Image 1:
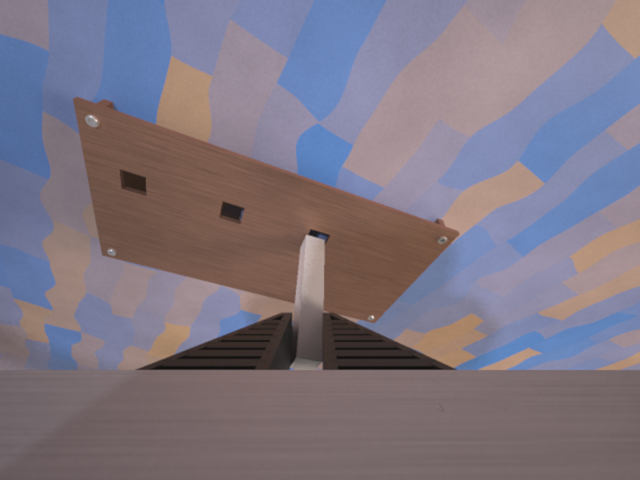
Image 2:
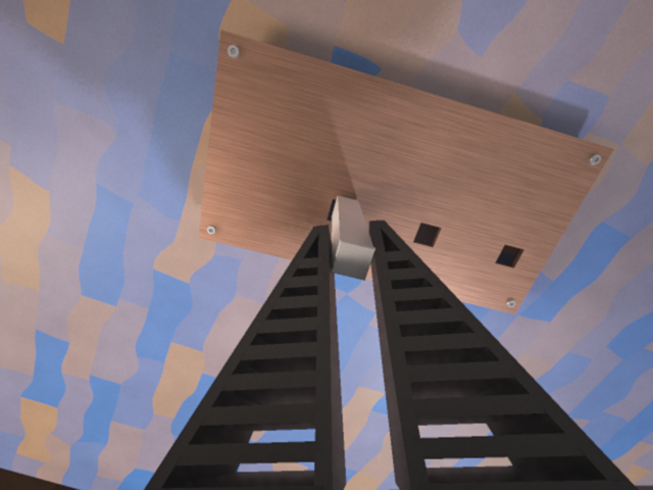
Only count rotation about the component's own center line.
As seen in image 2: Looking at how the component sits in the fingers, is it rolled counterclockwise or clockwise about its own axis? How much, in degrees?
clockwise, 20.3°
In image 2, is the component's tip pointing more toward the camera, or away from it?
away
